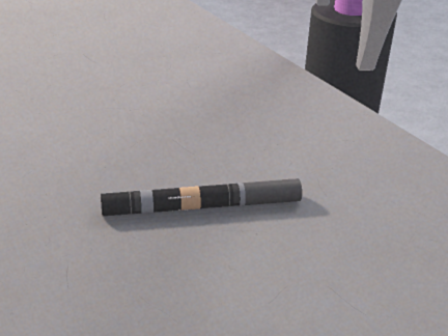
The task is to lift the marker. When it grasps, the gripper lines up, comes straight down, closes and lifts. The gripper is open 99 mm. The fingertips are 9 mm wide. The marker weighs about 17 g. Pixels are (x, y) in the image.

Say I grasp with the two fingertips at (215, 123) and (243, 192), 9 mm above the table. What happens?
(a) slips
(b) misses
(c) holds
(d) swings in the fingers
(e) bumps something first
e
